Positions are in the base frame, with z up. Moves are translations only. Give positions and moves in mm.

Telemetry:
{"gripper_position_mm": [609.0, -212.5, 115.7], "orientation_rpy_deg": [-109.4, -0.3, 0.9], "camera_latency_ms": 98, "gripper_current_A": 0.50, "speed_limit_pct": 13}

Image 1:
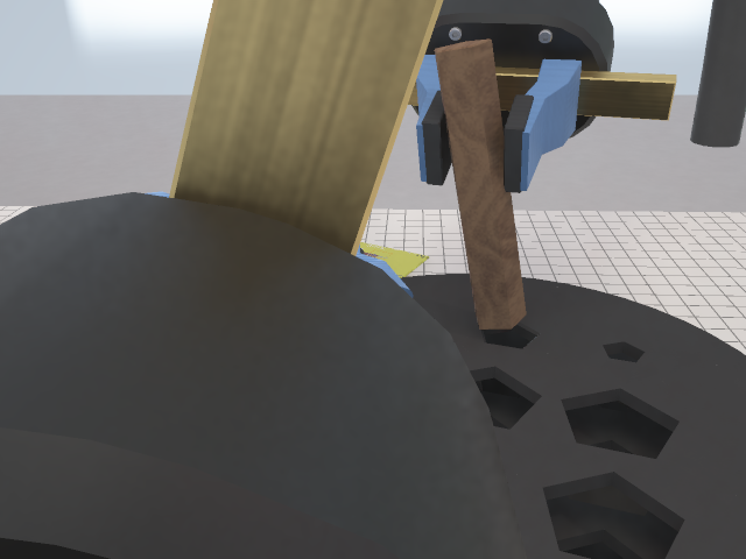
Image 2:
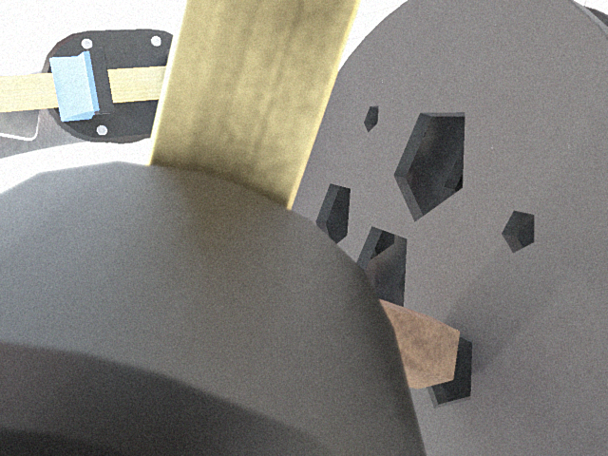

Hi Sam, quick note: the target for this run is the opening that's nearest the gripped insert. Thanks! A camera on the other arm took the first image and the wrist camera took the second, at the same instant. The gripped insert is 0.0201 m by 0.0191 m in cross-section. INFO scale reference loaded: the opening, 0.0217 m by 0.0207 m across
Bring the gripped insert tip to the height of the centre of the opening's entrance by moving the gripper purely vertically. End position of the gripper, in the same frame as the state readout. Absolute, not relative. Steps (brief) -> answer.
Now at [609.0, -212.5, 115.7]
Move by [0.0, 0.0, -5.6]
x: 609.0 + 0.0 = 609.0
y: -212.5 + 0.0 = -212.5
z: 115.7 - 5.6 = 110.1
Answer: [609.0, -212.5, 110.1]

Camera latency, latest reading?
98 ms
